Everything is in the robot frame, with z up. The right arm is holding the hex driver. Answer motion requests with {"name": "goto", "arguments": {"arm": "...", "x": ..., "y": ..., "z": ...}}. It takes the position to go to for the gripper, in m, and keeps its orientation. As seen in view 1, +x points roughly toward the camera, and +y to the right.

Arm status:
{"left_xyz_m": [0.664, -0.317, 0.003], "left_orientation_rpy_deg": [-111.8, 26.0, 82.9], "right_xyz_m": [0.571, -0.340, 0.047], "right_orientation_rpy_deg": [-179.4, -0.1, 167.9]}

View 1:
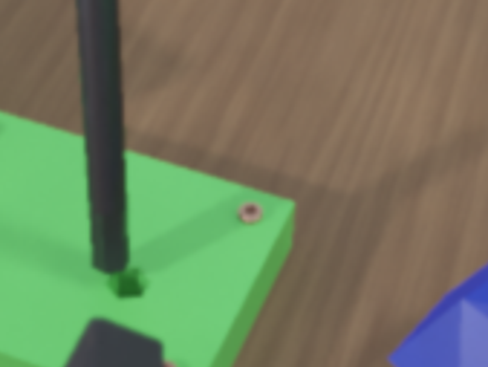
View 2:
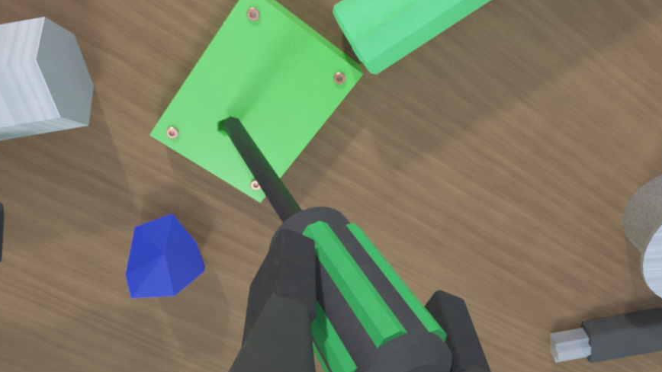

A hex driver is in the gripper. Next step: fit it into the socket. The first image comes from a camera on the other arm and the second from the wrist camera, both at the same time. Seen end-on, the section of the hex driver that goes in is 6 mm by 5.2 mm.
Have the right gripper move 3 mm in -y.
{"name": "goto", "arguments": {"arm": "right", "x": 0.571, "y": -0.343, "z": 0.047}}
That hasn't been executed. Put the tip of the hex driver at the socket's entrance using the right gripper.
{"name": "goto", "arguments": {"arm": "right", "x": 0.572, "y": -0.337, "z": 0.045}}
